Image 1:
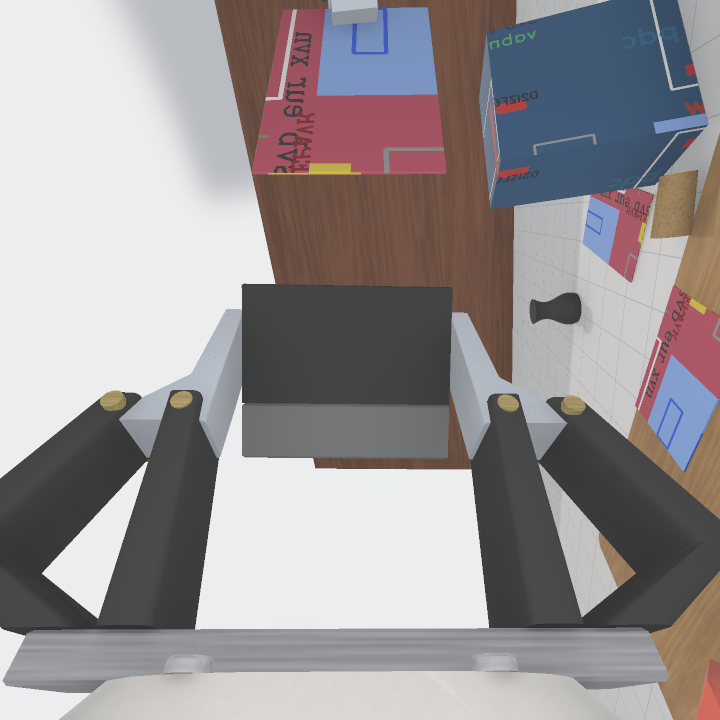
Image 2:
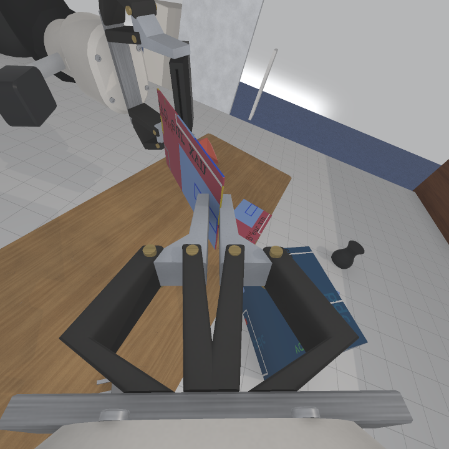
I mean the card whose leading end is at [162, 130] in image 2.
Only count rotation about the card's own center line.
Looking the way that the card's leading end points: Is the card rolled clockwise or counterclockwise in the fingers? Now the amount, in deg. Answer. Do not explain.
Clockwise, 3°
